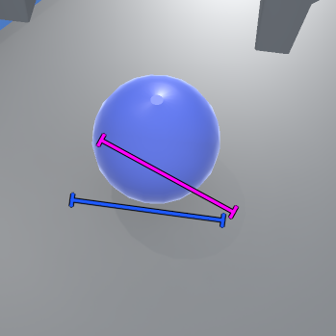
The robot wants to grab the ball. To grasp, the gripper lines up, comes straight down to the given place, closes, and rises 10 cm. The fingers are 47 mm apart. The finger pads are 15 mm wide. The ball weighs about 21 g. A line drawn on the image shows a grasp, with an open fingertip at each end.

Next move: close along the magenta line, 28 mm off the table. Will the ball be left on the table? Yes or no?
Yes
